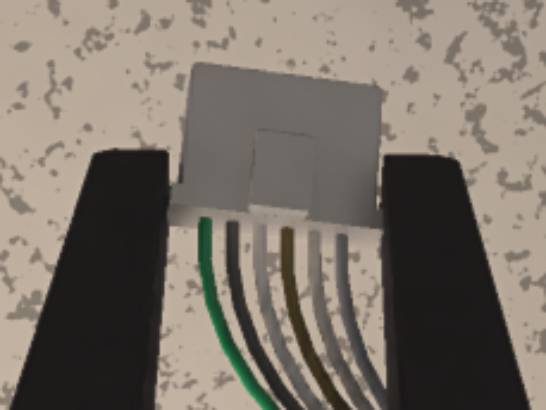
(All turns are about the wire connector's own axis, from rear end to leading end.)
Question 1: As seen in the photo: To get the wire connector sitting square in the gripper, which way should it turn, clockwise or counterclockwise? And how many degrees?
counterclockwise, 8°
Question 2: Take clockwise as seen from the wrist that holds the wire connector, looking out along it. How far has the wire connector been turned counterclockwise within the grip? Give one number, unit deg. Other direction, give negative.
-8
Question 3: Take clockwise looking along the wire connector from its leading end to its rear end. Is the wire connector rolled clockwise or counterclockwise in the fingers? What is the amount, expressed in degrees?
counterclockwise, 8°
